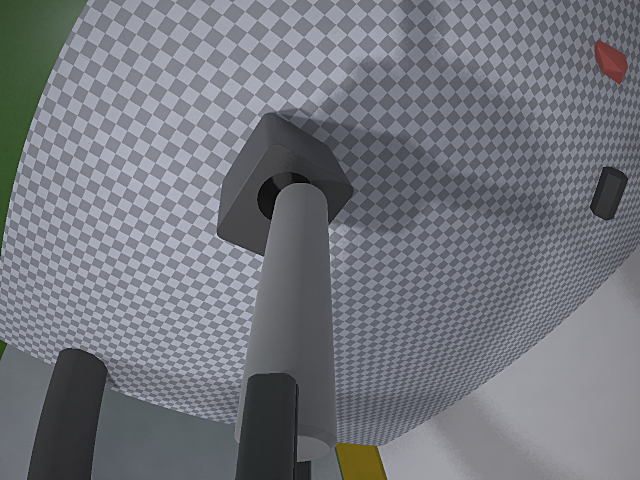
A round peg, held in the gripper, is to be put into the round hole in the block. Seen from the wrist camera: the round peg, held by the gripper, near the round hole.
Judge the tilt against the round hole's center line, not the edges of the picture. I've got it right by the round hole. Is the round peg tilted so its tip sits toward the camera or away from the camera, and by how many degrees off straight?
Tip away from the camera, 3°

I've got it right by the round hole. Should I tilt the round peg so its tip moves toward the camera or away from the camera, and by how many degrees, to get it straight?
Tip toward the camera, 3°

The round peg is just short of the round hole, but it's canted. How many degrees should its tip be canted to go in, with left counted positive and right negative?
+10°

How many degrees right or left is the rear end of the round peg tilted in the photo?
10° left.

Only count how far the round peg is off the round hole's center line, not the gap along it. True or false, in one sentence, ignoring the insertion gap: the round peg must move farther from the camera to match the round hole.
False, it must not move farther from the camera.

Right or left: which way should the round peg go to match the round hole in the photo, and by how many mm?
Left, 6.7 mm
